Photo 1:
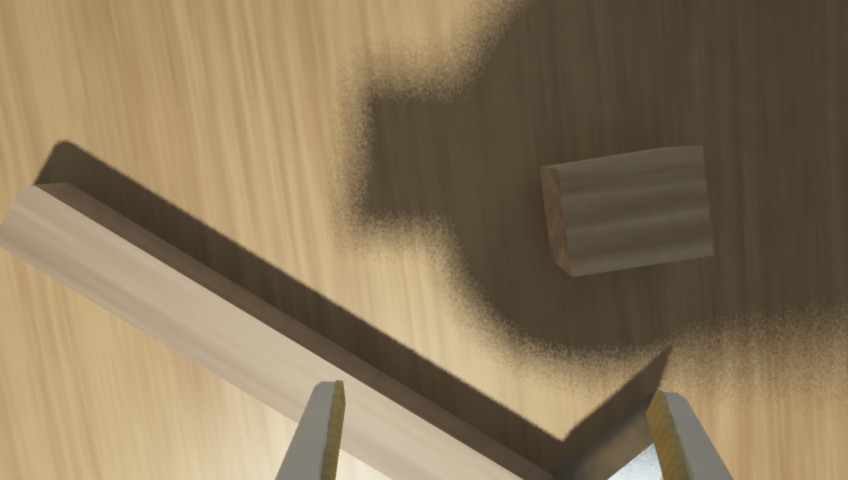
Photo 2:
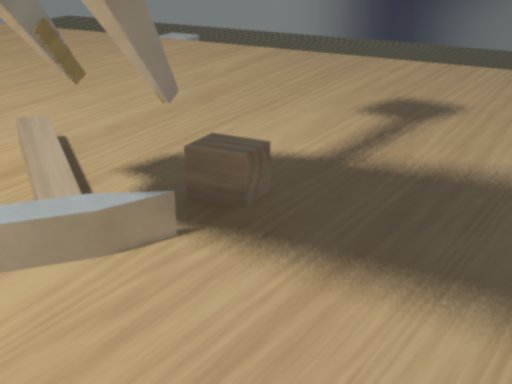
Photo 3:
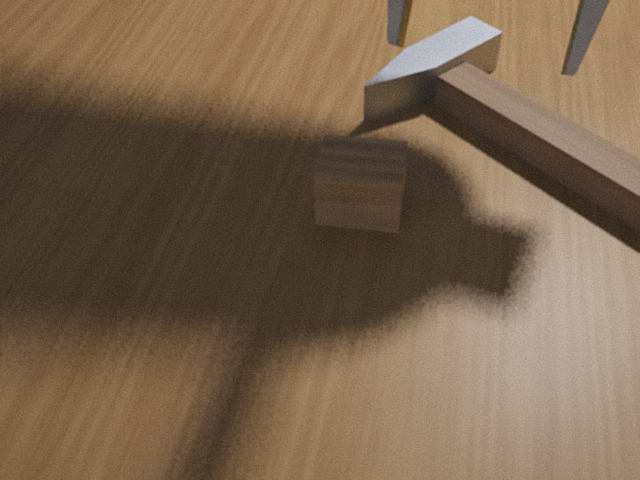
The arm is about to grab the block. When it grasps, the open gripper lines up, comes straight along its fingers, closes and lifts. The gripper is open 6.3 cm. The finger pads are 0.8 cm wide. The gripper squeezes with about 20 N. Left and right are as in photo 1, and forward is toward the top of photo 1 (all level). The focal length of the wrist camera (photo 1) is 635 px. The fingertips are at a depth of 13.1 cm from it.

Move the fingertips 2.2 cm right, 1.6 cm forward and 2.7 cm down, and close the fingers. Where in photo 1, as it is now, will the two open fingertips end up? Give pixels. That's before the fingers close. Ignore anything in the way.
[449, 290] and [707, 298]

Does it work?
No
